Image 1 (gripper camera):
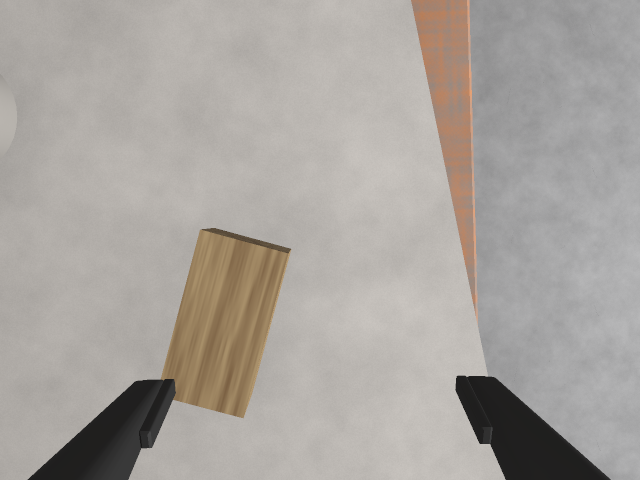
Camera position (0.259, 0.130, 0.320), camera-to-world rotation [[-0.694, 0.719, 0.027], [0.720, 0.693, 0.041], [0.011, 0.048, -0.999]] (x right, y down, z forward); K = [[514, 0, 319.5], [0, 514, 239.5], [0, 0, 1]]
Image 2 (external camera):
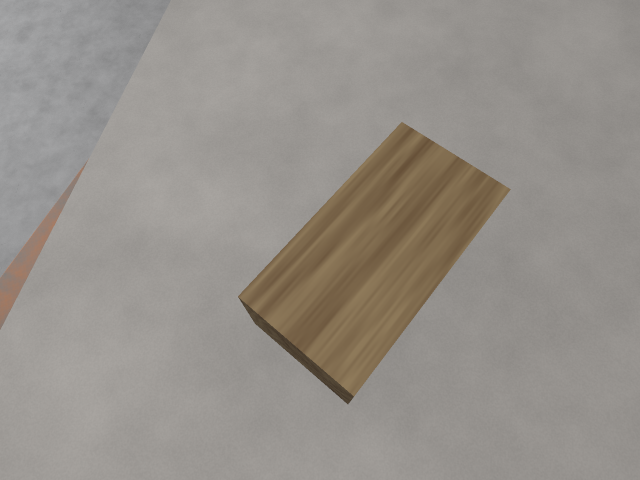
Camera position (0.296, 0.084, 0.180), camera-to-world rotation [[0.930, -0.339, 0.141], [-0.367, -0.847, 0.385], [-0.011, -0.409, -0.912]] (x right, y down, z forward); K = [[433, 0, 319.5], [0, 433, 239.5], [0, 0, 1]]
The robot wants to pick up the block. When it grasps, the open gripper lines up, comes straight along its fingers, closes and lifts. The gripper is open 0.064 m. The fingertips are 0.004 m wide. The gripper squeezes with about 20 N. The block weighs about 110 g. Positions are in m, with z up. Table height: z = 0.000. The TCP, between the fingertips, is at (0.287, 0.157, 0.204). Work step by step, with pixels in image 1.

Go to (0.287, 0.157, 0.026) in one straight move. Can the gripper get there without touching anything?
Path of the gripper's tip: (315, 383) to (315, 282)
Height above the table: 0.204 m to 0.026 m
After 0.165 m, a finger hits the block at (253, 289).
Answer: No.
